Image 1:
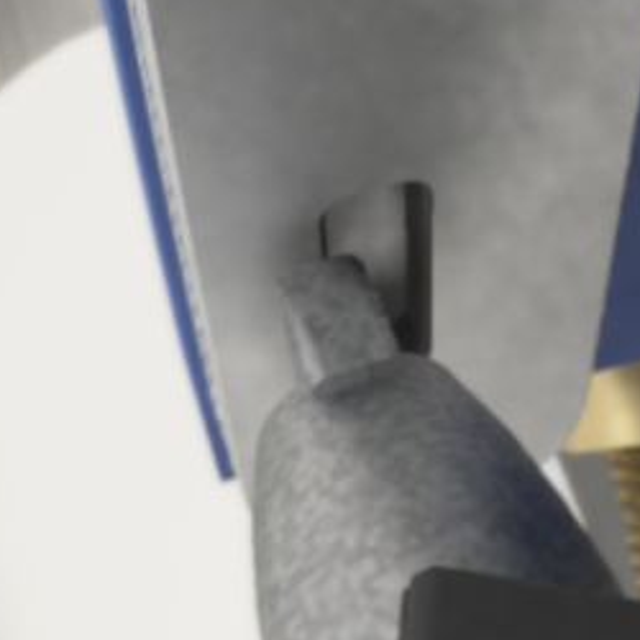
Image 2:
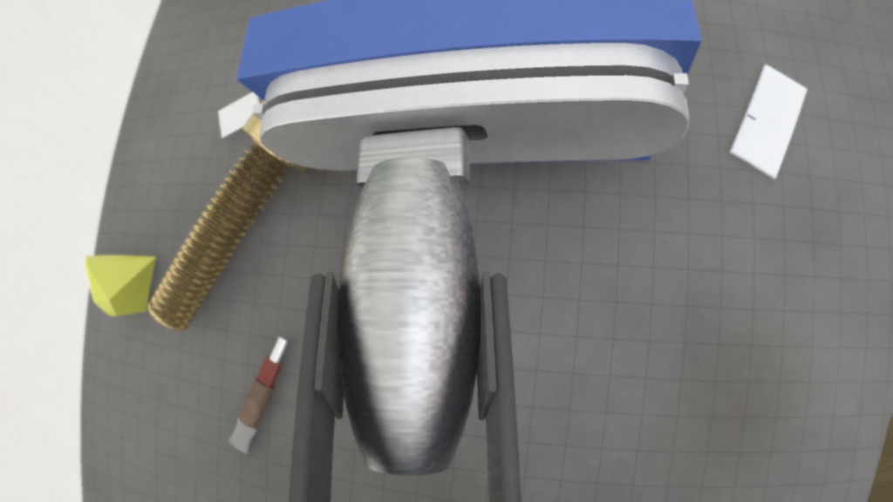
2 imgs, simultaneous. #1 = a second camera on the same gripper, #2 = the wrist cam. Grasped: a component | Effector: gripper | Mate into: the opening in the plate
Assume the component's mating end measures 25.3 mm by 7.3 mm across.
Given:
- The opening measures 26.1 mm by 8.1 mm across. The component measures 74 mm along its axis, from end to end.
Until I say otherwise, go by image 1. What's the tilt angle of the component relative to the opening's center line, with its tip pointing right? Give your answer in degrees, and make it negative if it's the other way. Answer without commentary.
-0.4
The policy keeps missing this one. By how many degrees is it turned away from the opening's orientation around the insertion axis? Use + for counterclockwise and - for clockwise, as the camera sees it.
2.0°
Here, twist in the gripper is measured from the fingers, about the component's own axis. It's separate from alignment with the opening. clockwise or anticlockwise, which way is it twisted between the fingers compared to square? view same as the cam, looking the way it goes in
anticlockwise
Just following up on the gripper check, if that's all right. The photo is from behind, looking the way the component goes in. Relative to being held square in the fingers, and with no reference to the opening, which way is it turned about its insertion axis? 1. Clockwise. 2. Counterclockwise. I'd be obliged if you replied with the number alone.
2
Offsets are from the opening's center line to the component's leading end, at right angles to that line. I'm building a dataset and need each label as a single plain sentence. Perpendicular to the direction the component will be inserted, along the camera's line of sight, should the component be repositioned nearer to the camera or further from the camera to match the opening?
It should be repositioned nearer to the camera.
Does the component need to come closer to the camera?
Yes.
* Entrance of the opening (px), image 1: (379, 292)
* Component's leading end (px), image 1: (329, 347)
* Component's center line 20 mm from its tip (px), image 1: (403, 543)
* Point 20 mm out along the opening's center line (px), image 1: (455, 485)
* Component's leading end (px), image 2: (413, 137)
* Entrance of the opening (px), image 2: (429, 135)
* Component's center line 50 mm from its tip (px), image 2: (408, 358)
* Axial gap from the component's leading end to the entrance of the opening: 3 mm
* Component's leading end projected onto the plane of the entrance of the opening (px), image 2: (414, 127)
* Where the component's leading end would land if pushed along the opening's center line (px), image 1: (321, 324)
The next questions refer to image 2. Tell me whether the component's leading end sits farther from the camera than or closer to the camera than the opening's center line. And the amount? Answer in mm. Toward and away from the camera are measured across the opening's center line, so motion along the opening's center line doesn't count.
Closer, 4 mm
